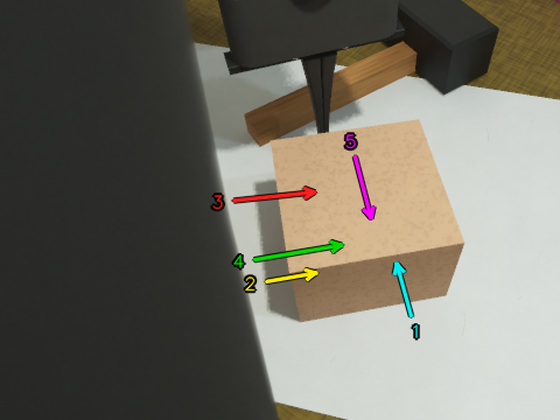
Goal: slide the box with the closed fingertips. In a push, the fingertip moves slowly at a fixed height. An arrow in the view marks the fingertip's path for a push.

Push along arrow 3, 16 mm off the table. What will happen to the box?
It slides, and turns clockwise by about 15° (seen from above).
